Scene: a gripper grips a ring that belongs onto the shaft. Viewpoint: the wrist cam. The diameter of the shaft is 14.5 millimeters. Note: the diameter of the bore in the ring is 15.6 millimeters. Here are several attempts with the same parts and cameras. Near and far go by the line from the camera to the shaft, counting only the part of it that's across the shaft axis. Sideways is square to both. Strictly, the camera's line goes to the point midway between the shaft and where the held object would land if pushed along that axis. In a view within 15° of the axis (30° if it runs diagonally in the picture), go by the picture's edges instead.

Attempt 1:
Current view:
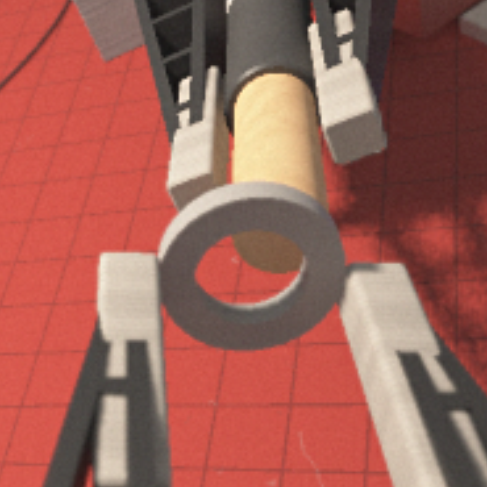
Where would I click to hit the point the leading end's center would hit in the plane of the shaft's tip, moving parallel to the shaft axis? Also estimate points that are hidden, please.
[247, 229]

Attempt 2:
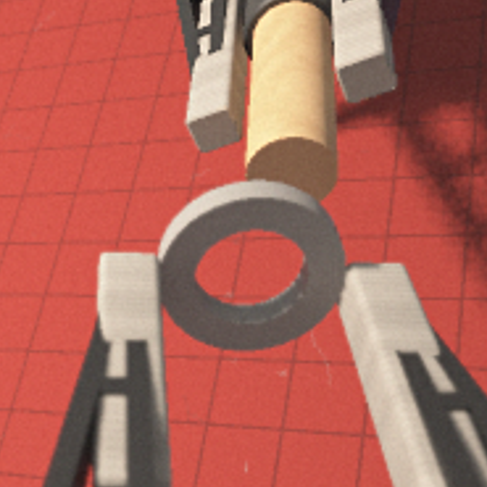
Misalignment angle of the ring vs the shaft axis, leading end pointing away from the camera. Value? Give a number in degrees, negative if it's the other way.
+8
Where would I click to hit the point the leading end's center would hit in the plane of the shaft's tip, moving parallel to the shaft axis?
[252, 161]

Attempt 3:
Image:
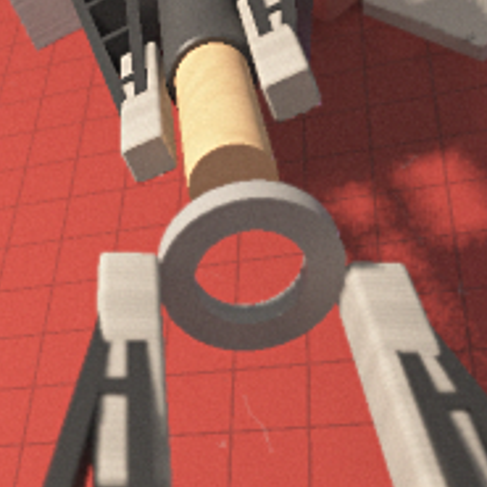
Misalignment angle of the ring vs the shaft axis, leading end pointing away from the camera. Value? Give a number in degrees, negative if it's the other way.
0
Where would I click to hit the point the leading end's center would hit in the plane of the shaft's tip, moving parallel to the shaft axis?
[233, 184]

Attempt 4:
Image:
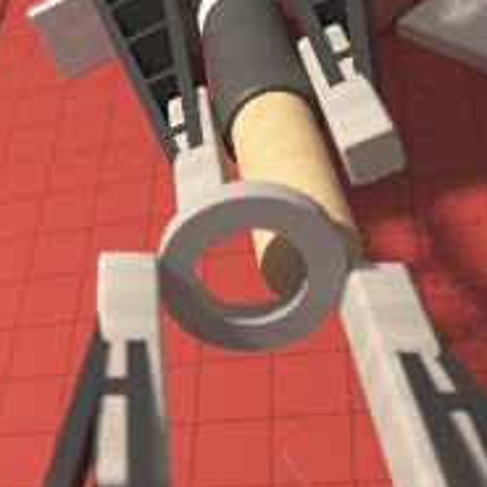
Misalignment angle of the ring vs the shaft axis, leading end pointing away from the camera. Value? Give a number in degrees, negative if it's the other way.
+2
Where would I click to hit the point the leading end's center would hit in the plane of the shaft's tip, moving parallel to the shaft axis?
[248, 255]

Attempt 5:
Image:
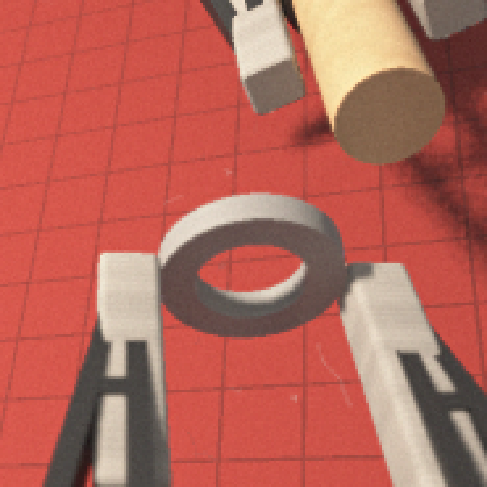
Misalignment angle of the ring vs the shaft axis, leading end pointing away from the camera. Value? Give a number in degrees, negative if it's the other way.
-11
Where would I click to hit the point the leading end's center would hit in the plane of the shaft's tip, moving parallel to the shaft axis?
[242, 221]

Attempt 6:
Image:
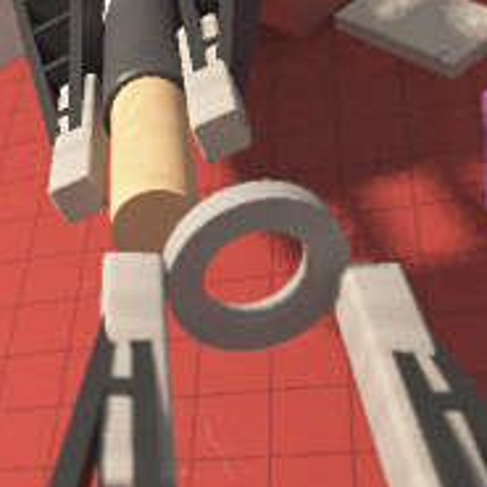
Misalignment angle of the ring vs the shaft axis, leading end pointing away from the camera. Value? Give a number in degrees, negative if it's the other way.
-2
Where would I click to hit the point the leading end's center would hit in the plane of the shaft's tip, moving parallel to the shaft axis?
[240, 215]

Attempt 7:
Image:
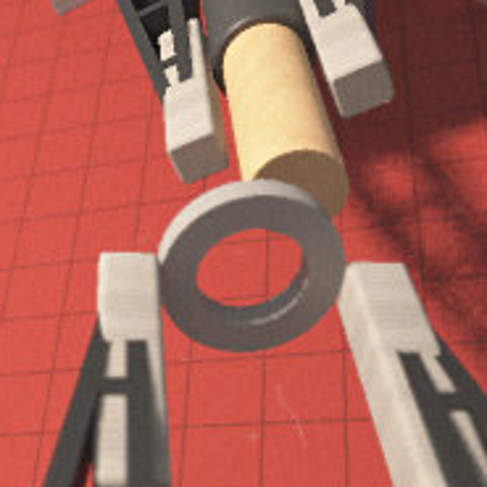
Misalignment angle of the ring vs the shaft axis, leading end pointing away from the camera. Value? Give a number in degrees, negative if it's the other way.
+4
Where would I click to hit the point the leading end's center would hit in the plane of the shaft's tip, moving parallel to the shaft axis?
[241, 230]

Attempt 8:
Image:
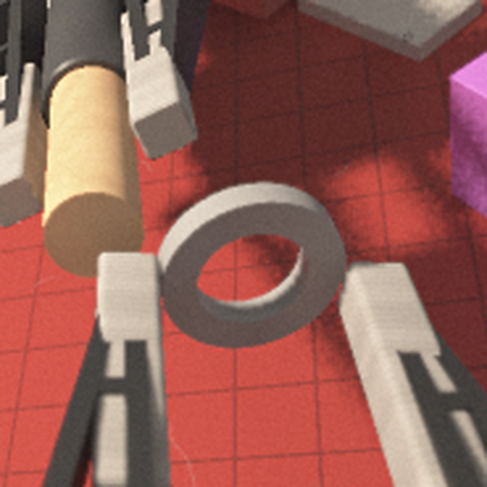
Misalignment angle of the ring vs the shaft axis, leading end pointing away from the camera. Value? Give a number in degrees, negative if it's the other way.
-4
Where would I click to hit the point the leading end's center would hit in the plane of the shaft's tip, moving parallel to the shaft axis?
[243, 253]
